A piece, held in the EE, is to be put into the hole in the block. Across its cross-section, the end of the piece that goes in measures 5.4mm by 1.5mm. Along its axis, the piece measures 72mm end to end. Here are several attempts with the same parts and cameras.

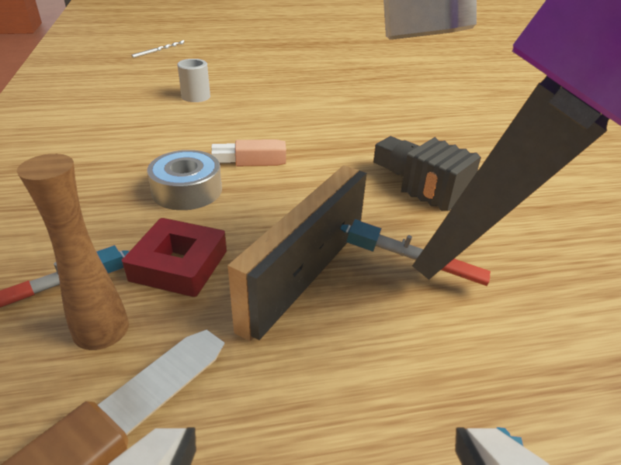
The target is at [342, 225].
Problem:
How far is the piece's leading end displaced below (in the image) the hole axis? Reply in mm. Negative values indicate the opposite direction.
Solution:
1.2

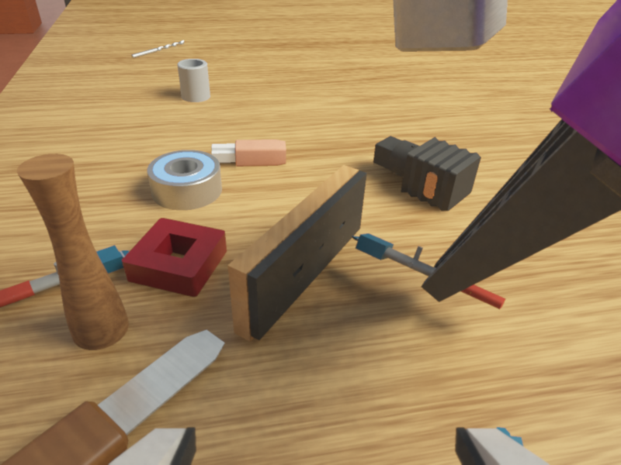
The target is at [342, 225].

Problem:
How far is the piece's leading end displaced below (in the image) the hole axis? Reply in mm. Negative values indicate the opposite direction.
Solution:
3.4

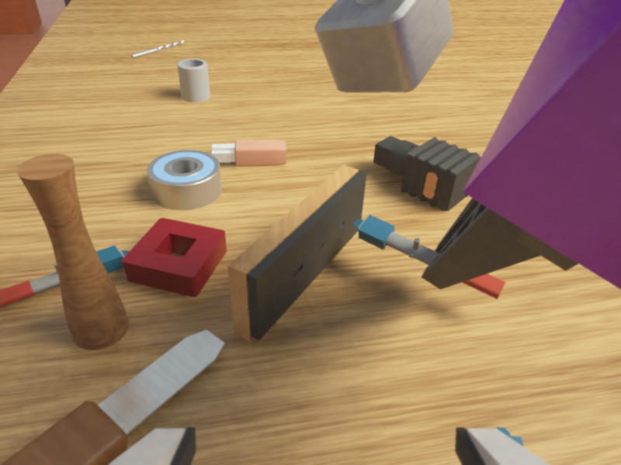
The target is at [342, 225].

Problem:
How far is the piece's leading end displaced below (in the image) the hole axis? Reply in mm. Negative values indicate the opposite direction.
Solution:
-3.5

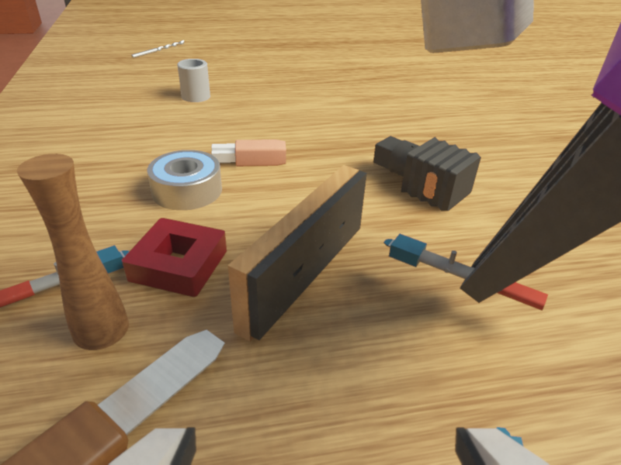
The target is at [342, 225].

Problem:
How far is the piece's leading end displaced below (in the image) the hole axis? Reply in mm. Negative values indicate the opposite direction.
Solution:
0.0

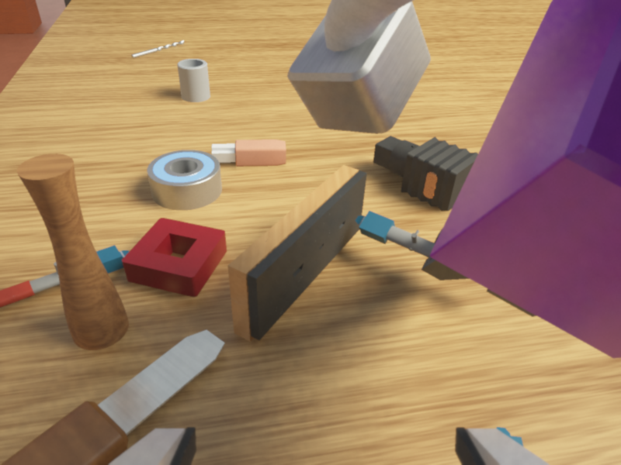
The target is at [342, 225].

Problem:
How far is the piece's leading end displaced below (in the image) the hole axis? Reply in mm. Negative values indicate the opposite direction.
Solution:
-5.5

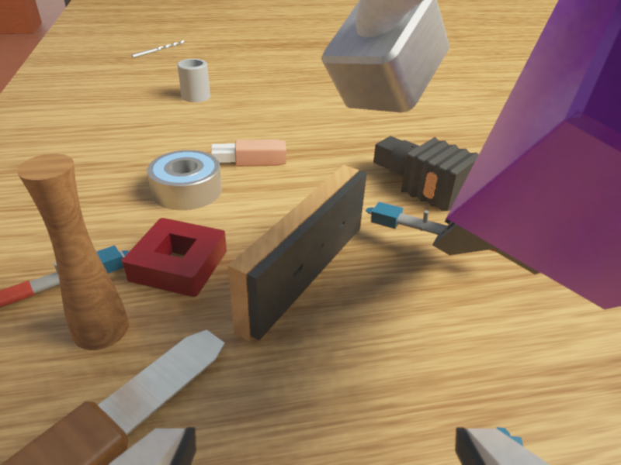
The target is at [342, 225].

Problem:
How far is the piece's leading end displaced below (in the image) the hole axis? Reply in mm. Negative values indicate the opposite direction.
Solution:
-11.6

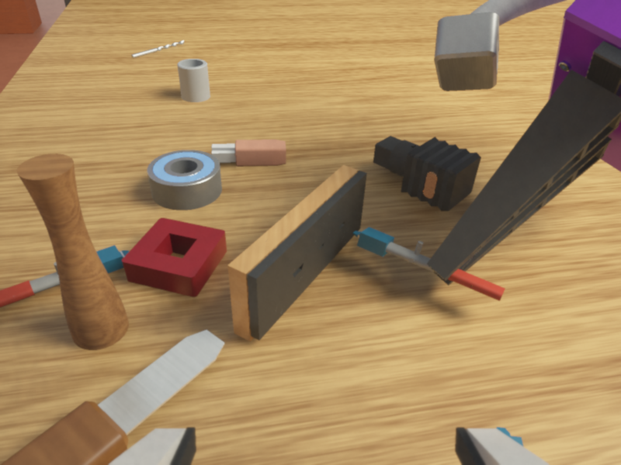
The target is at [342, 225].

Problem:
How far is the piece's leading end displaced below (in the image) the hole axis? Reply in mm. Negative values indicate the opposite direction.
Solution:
1.3
